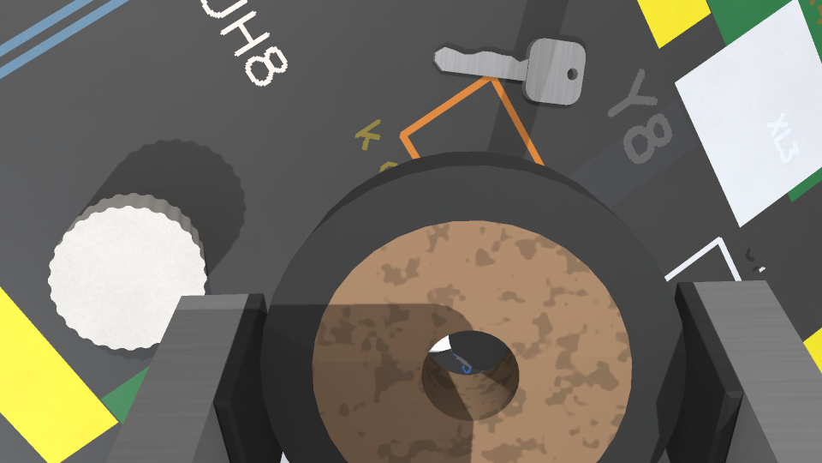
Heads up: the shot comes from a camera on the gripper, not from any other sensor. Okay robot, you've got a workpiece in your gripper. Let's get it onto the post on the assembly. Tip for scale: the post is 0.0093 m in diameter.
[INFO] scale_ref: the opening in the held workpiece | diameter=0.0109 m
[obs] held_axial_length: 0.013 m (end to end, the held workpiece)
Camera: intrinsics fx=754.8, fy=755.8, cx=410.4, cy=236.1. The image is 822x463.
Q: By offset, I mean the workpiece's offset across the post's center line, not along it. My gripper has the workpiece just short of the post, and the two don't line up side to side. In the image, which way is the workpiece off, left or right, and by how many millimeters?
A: Left, 2.2 mm
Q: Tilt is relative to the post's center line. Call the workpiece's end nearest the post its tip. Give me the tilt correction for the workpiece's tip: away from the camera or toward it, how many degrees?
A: Away from the camera, 3°
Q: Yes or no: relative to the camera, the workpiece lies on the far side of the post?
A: No
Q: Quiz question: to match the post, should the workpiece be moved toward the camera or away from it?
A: Away from it
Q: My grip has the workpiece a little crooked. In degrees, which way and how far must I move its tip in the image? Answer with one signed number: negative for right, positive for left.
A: -5°
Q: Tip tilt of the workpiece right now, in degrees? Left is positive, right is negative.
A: +5°
